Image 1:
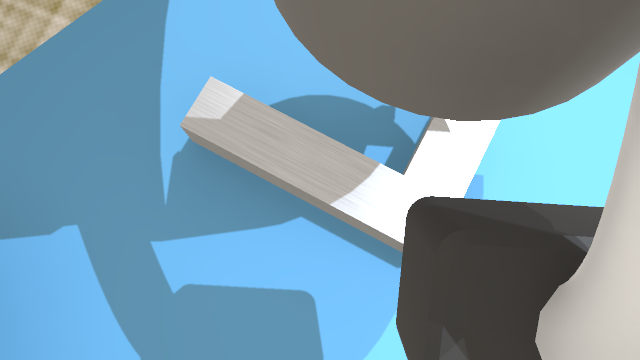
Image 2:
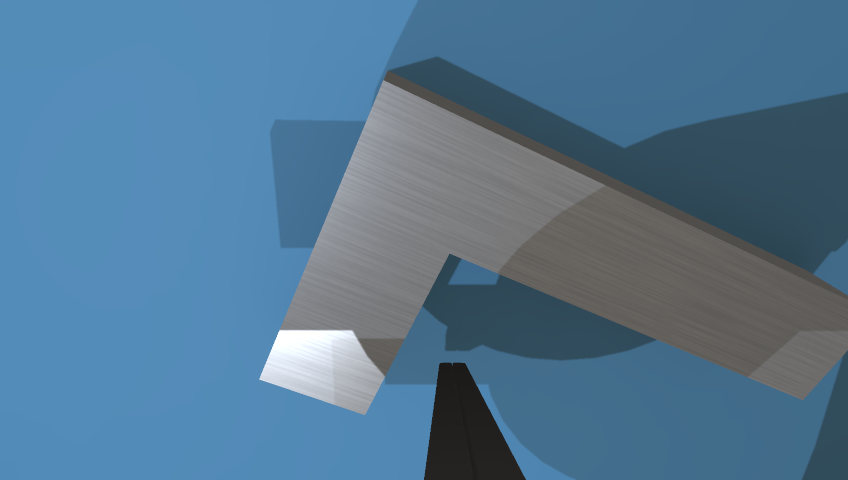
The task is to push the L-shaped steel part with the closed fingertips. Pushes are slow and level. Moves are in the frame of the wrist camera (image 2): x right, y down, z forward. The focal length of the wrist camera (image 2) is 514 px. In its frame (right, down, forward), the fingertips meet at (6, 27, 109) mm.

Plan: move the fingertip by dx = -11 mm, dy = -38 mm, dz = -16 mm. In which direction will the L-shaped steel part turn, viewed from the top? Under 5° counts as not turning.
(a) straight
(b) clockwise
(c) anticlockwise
b
